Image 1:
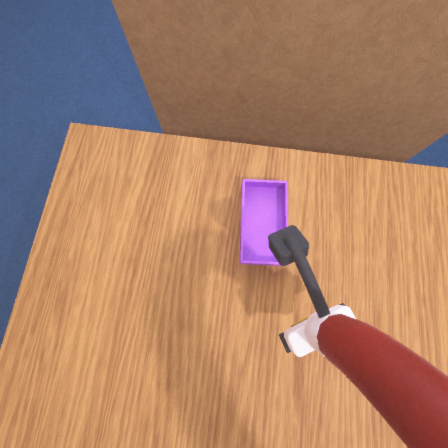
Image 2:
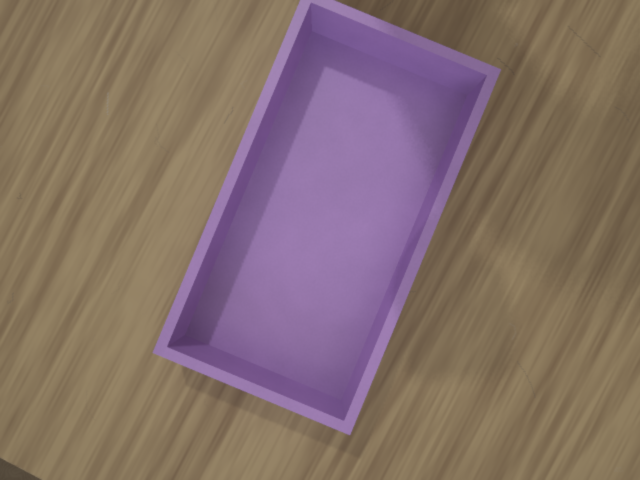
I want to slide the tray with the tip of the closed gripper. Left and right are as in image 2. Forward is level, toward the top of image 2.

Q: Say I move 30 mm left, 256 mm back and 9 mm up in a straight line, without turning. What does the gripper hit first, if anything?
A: Nothing
